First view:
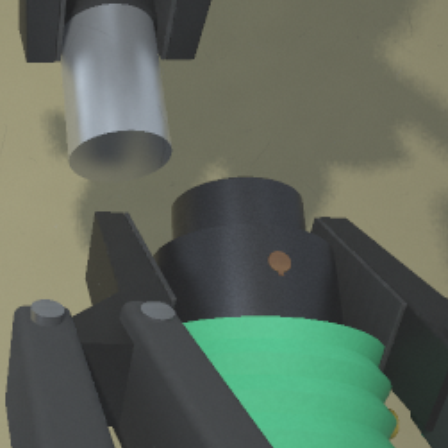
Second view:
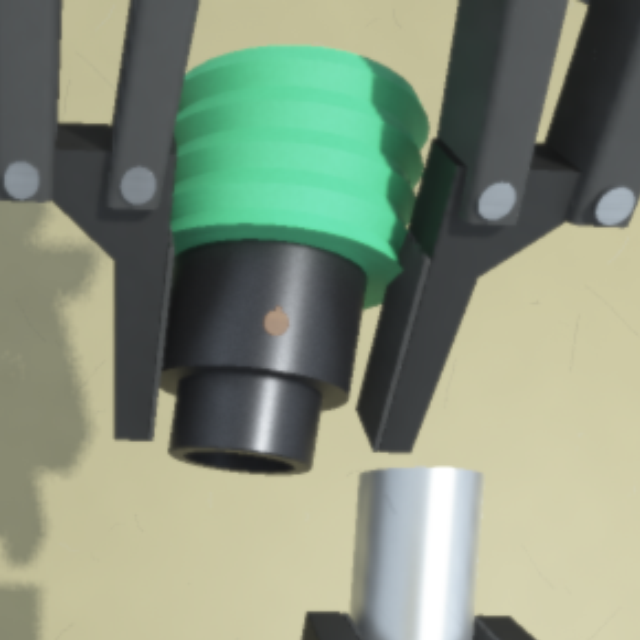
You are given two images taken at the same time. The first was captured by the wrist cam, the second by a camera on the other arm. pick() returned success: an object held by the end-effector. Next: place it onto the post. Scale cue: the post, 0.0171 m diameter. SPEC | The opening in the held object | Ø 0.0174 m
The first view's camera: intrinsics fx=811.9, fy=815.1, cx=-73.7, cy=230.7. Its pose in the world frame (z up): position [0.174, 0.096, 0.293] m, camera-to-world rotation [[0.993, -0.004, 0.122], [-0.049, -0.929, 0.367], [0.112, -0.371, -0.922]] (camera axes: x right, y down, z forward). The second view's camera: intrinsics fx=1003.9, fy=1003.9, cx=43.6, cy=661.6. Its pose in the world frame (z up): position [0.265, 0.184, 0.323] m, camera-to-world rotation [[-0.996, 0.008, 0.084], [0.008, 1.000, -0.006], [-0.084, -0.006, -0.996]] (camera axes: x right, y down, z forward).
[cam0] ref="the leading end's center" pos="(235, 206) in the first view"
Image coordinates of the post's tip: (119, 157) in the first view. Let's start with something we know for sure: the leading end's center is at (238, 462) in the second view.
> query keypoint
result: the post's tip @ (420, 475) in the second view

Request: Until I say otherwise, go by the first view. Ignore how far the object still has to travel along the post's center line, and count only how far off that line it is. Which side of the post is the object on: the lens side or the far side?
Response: the far side

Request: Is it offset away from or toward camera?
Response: Away

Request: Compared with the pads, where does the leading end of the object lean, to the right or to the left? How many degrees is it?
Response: Right, 5 degrees

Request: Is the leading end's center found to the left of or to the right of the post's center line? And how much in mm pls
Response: Right, 18.0 mm

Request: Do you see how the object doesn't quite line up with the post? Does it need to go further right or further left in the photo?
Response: It needs to go further left.
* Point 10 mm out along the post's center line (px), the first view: (125, 210)
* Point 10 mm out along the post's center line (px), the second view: (425, 405)
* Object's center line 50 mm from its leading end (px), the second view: (287, 137)
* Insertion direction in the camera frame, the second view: [-0.05, 1.00, 0.06]
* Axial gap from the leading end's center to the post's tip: 2.4 mm
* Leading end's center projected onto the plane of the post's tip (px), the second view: (237, 477)
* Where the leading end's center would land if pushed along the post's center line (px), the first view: (233, 195)
